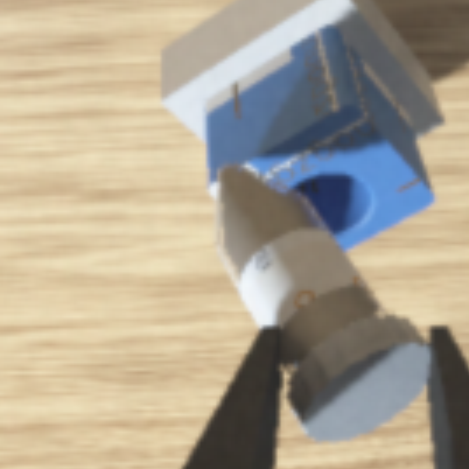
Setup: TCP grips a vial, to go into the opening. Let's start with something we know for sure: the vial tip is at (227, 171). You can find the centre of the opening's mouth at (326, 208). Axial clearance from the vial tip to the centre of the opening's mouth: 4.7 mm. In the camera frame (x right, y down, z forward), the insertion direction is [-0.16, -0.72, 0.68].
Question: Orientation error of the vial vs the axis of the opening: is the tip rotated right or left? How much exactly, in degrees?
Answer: 19° left
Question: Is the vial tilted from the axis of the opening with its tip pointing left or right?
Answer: left
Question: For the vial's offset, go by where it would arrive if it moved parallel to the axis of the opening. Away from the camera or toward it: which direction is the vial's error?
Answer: Toward the camera.
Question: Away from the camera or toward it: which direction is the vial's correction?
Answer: Away from the camera.
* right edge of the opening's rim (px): (371, 201)
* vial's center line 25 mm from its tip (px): (270, 239)
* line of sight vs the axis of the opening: 47°
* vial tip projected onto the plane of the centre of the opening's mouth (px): (226, 158)
